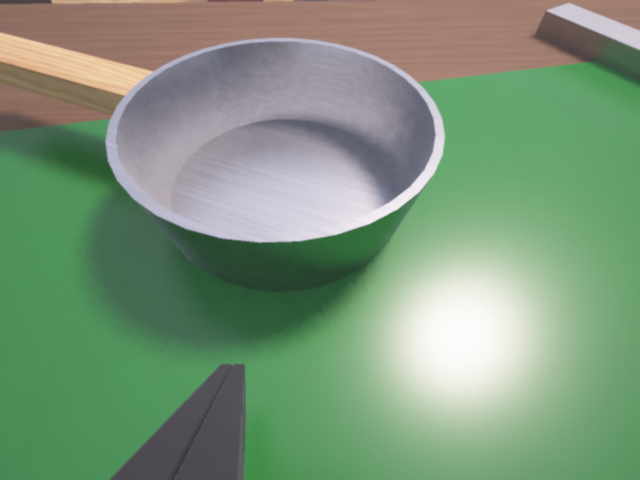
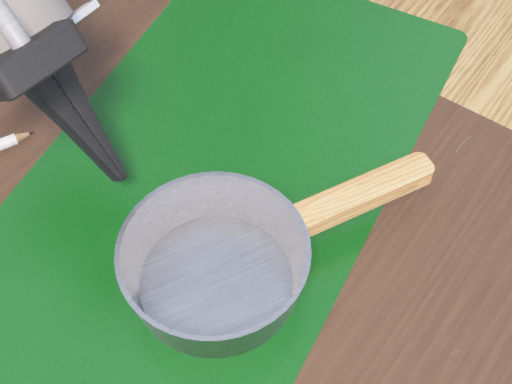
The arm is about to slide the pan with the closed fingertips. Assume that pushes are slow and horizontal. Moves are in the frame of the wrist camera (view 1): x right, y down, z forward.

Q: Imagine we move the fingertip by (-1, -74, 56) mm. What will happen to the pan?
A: It slides along with almost no turn.

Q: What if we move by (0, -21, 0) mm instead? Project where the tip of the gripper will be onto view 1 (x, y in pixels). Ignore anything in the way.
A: (234, 316)

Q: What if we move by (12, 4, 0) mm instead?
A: (275, 404)

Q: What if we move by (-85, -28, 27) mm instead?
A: (12, 279)
